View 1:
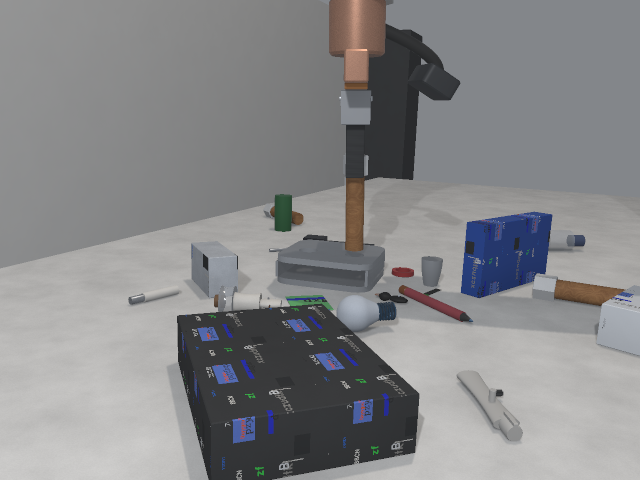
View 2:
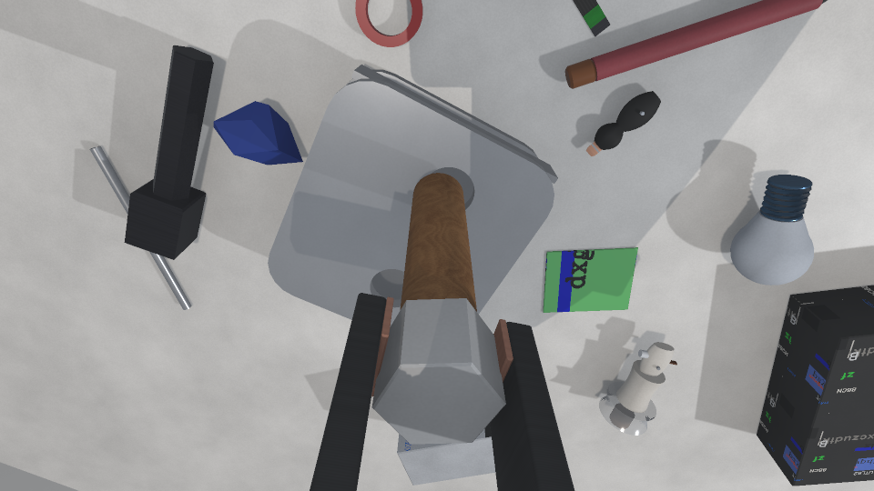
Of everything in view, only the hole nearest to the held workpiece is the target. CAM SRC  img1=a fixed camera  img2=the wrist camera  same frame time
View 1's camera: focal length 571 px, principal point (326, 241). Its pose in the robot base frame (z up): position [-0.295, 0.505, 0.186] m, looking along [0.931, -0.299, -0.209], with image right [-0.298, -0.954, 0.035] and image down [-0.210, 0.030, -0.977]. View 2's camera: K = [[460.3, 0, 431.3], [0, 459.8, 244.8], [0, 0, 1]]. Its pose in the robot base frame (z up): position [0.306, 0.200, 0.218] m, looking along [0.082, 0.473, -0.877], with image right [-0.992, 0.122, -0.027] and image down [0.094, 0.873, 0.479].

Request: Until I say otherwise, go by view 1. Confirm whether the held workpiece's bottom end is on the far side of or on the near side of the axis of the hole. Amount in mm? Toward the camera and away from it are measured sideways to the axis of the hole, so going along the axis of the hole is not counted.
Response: Far side, 4 mm
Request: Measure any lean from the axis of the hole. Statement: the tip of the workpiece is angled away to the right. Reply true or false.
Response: true
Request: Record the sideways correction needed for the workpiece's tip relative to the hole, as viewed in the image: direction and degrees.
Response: Left, 2°
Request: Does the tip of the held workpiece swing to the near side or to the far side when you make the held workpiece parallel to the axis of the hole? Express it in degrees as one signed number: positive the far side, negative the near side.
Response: -1
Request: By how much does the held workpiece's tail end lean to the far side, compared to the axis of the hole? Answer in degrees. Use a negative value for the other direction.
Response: -1
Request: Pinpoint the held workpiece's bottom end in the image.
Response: (354, 249)
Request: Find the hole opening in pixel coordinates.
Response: (354, 254)
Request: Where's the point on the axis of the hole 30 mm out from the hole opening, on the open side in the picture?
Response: (355, 229)
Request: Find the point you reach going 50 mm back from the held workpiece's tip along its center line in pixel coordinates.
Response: (354, 207)
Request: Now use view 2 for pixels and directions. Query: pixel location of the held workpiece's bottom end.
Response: (438, 196)
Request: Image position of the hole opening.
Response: (448, 192)
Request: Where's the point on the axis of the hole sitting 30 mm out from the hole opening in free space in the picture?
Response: (448, 222)
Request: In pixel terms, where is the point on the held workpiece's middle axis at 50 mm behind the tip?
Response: (438, 260)
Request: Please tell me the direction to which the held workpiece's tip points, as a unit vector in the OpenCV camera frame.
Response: [0.01, -0.51, 0.86]
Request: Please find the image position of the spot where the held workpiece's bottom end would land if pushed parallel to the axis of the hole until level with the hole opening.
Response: (438, 191)
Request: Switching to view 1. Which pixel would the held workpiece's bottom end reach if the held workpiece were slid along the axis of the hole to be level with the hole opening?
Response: (353, 254)
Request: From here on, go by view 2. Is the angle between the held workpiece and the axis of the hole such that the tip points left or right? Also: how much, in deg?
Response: Left, 1 deg
